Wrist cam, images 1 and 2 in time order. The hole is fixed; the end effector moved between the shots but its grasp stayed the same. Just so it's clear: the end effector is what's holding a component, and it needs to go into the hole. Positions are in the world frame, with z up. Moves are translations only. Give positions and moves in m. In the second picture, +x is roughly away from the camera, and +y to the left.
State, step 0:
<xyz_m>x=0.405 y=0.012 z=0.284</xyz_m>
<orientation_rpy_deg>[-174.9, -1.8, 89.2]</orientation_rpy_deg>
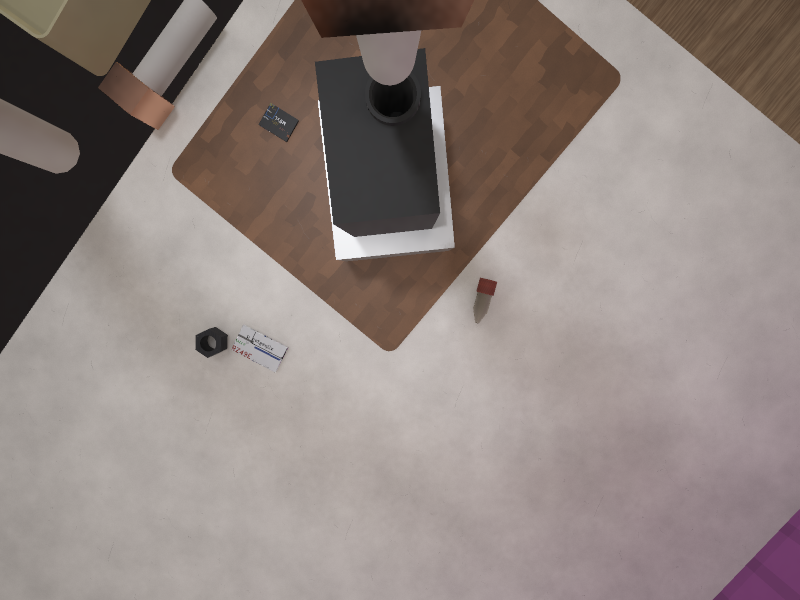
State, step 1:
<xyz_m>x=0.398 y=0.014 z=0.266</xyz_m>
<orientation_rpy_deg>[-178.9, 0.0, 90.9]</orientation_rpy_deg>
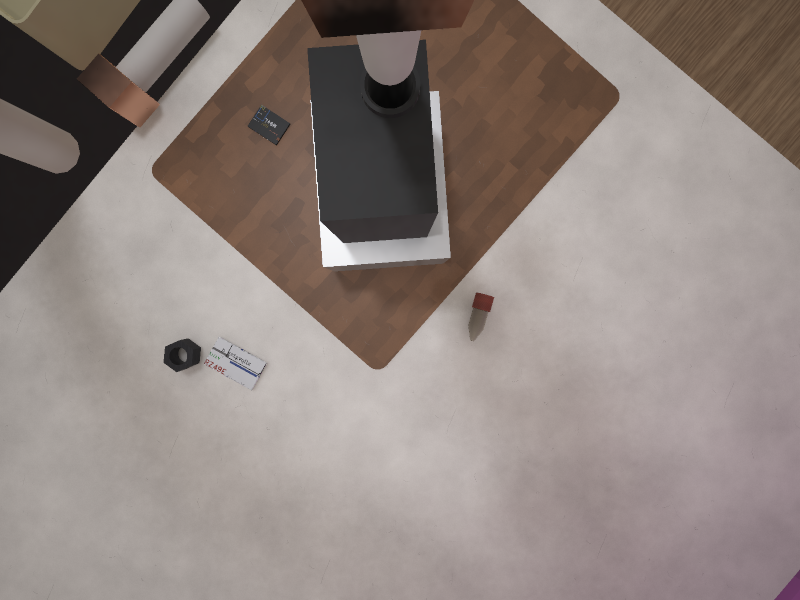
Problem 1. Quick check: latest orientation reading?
[-178.9, 0.0, 90.9]
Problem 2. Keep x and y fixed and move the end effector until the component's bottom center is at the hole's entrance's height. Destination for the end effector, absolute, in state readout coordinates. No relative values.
x=0.398 y=0.014 z=0.238
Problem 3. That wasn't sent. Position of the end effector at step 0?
x=0.405 y=0.012 z=0.284
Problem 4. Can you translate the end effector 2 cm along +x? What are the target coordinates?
x=0.418 y=0.014 z=0.266
